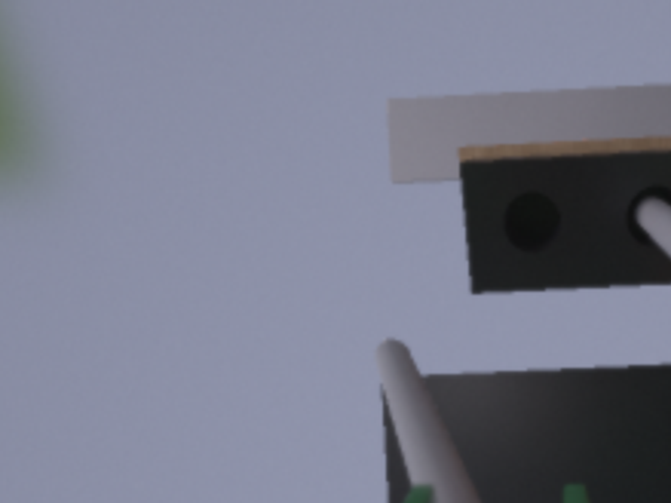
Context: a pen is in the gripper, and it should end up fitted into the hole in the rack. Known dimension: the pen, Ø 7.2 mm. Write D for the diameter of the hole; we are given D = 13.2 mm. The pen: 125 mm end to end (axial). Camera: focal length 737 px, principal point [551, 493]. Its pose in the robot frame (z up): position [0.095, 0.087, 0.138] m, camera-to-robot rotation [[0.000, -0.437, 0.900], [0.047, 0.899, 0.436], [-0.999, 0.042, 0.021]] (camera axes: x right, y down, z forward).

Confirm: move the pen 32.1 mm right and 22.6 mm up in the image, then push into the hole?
Not yet. Tilt the pen's rear end 16.5 degrees left, pivoting on its leading end. Then make that move, and push it straight in.
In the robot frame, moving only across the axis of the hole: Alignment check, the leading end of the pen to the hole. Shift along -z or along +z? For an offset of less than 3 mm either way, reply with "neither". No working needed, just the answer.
-z
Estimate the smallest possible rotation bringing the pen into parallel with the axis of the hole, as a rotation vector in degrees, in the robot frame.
[0, 16, 1]
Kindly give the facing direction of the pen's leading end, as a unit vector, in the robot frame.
[0.96, -0.01, 0.28]
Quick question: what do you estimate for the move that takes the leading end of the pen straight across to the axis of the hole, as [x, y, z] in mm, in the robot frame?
[0.0, -21.1, -33.1]
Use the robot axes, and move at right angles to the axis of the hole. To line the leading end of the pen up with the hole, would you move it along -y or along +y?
-y
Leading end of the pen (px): [386, 340]
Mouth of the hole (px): [532, 223]
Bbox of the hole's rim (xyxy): [503, 192, 561, 253]
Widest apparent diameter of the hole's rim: 61 px
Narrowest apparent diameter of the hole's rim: 57 px
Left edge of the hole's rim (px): [503, 223]
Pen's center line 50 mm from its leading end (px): [414, 413]
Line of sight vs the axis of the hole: 5.9 degrees
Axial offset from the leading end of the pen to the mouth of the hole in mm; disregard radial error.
Hard to tell from nearly end-on: about 8 to 27 mm. A side view would settle it.
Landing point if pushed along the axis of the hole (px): [401, 322]
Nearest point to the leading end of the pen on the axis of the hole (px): [530, 232]
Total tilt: 16.5 degrees
